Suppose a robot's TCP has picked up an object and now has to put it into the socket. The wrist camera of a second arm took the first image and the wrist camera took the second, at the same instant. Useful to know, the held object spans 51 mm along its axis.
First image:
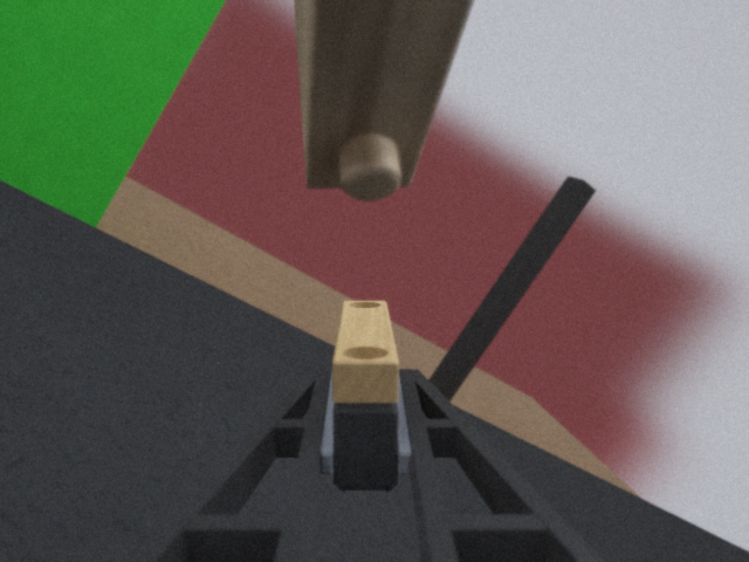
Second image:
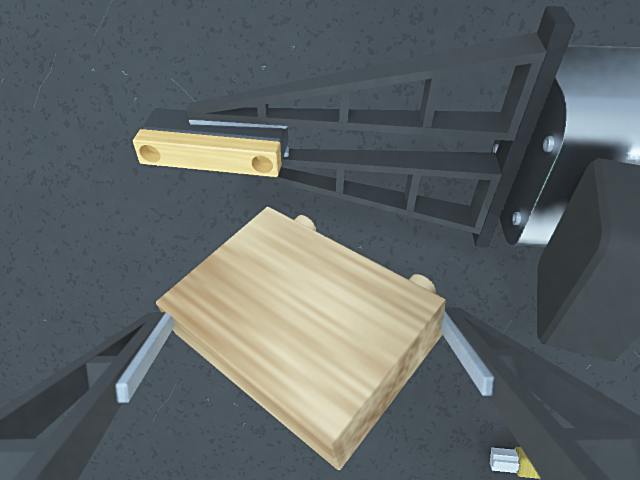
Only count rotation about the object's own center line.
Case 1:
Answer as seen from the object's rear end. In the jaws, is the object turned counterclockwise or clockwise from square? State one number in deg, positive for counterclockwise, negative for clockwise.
12
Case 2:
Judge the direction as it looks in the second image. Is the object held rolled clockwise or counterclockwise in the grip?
Counterclockwise
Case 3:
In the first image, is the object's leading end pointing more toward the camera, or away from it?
Toward
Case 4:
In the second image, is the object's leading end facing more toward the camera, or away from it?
Away
